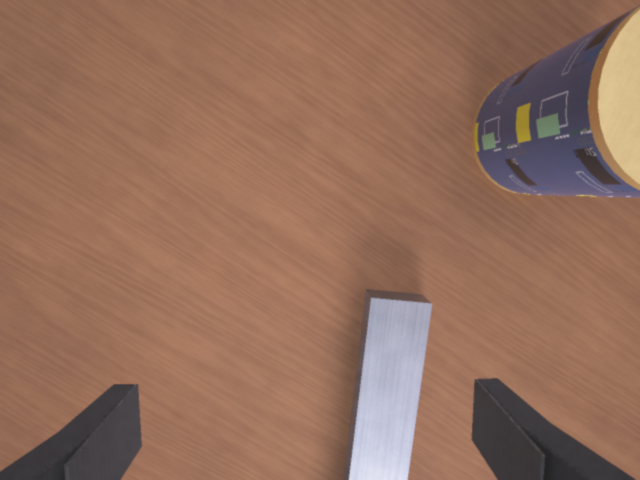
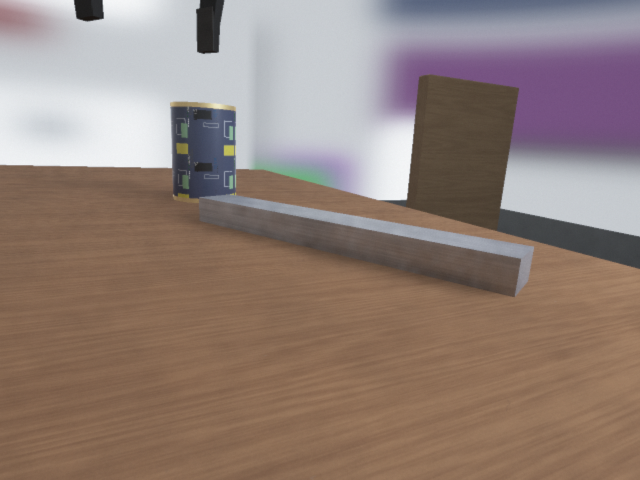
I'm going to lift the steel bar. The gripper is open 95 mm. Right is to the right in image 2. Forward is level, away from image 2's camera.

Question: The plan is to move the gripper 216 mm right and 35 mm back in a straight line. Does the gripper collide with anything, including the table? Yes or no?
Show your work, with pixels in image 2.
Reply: Path of the gripper's tip: (157, 37) to (459, 42)
Height above the table: 145 mm to 145 mm
Nothing is in the way.
Answer: No
